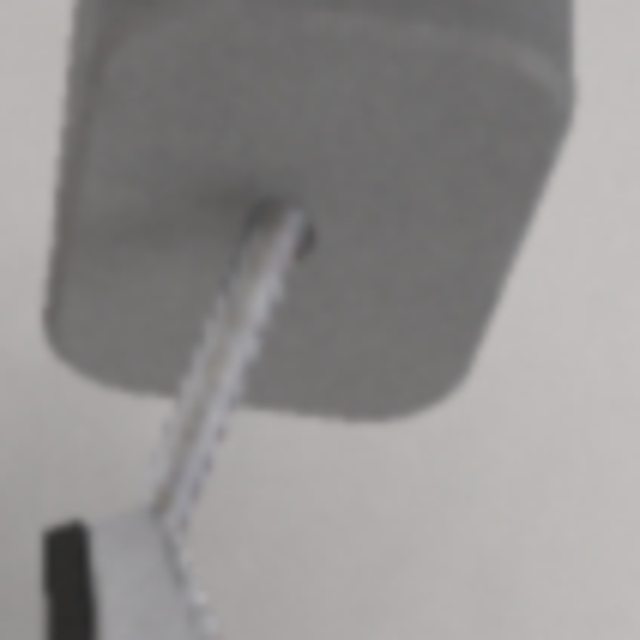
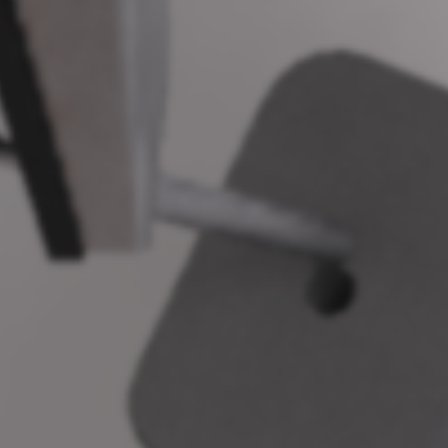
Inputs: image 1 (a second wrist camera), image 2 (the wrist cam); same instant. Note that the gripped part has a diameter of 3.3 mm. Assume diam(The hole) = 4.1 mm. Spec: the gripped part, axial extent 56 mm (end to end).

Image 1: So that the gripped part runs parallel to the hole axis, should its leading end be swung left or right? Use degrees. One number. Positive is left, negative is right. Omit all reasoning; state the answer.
18
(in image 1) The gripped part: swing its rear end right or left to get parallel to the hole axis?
right
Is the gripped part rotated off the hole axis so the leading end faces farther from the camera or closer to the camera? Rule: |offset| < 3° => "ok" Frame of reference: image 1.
closer
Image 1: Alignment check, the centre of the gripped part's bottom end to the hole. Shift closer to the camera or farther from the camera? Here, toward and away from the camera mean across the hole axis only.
farther
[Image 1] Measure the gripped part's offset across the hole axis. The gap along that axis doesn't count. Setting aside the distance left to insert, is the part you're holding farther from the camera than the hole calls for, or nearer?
Nearer
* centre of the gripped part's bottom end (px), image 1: (283, 210)
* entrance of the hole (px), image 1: (280, 239)
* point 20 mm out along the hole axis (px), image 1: (266, 526)
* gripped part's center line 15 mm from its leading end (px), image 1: (191, 438)
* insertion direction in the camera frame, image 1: [0.08, -0.86, 0.50]
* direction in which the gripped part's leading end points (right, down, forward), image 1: [0.36, -0.90, 0.26]
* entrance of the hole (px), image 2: (330, 290)
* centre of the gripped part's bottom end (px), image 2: (342, 245)
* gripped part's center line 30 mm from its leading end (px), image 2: (47, 166)
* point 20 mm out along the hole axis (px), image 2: (229, 200)
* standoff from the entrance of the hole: 0.6 mm
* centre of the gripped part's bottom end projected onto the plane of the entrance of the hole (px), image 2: (345, 248)
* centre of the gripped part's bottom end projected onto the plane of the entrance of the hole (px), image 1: (284, 201)
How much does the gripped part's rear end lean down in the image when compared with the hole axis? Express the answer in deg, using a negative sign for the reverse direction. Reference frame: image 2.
6
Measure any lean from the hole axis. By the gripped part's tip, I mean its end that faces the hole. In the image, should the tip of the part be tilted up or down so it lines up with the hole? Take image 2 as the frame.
down
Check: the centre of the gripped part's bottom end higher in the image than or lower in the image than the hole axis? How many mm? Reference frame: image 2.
higher, 3.3 mm
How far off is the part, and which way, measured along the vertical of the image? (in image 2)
3.3 mm toward the top
